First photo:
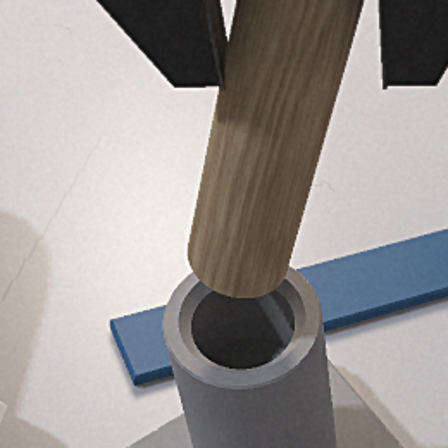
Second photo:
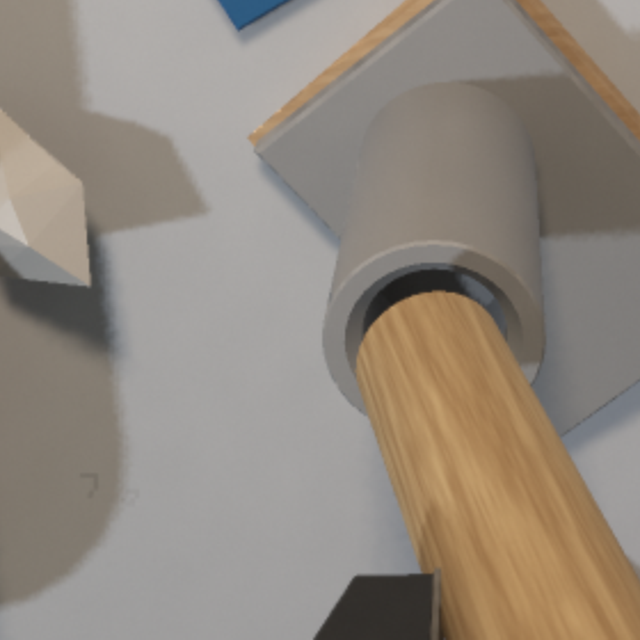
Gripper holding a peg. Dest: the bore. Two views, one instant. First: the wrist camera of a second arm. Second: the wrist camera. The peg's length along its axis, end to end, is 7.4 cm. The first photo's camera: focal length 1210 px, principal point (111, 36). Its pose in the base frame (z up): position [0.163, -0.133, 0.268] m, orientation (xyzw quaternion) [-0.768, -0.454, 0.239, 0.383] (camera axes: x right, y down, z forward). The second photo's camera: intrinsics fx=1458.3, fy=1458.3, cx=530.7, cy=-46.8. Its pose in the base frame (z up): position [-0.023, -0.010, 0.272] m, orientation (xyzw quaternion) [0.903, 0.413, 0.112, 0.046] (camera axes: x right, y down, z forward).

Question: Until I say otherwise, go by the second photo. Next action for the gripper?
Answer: Swing the peg's tail end 14.5° left and 5.0° farther from the camera, pivoting on its tip. Move the peg 0.8 mm right and 4.3 mm farther from the camera. Then slide it straight in.
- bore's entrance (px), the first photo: (241, 317)
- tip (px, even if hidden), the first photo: (235, 263)
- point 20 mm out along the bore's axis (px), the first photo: (227, 245)
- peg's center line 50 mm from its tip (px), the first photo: (288, 45)
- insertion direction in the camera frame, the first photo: [0.18, 0.74, 0.65]
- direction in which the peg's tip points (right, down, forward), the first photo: [-0.09, 0.76, 0.65]
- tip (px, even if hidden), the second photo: (426, 353)
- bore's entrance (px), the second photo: (434, 342)
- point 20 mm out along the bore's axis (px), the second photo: (426, 441)
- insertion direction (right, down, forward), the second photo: [-0.02, -0.29, 0.96]
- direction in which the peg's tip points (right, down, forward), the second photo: [-0.28, -0.22, 0.93]
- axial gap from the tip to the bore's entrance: 9.4 mm
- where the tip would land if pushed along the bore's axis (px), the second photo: (430, 311)
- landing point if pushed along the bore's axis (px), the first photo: (241, 296)
